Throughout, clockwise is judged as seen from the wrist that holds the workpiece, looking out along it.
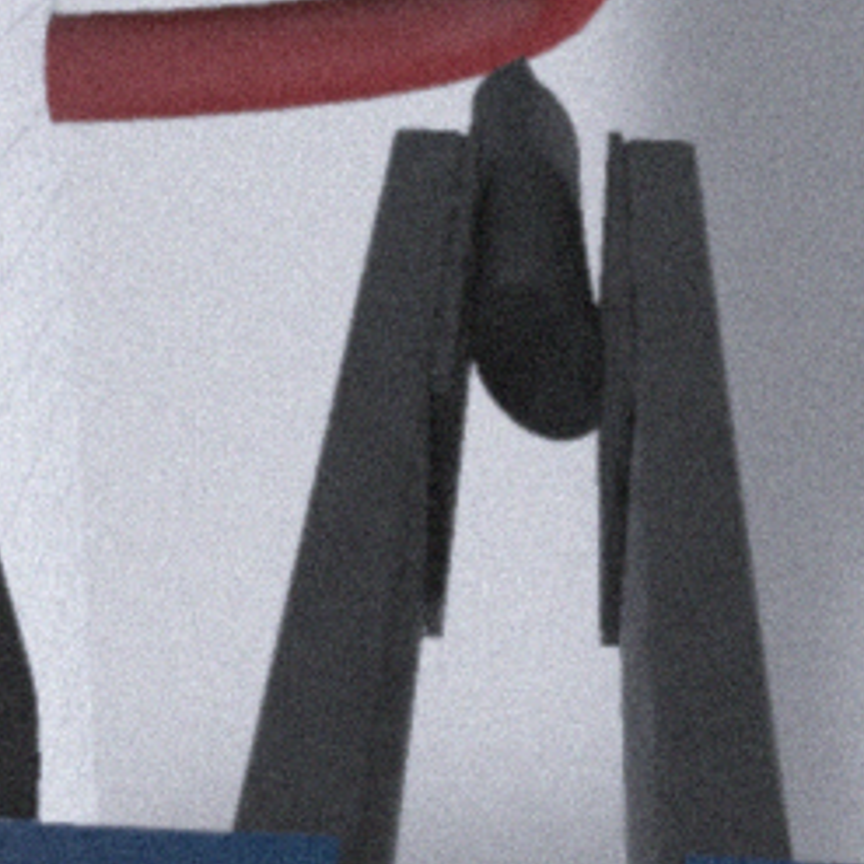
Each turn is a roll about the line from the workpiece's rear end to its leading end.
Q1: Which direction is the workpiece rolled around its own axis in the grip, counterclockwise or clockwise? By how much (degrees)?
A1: 29° counterclockwise
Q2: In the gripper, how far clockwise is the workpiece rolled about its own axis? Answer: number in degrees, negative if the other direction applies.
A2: -29
